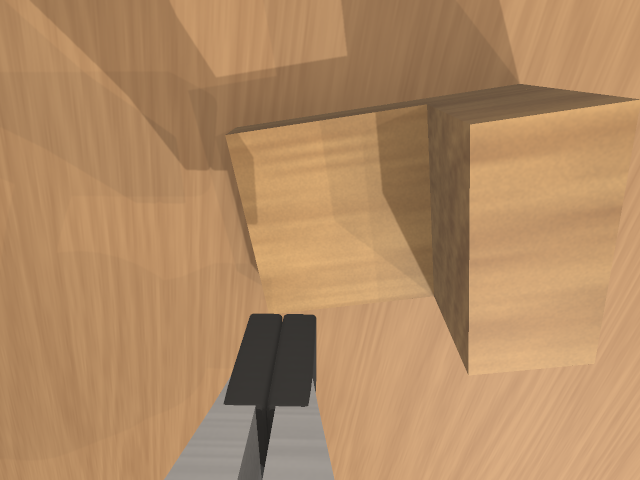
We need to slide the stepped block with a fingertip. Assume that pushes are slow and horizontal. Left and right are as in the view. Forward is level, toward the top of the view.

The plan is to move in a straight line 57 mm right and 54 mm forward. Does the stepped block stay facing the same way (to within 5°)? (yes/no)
no
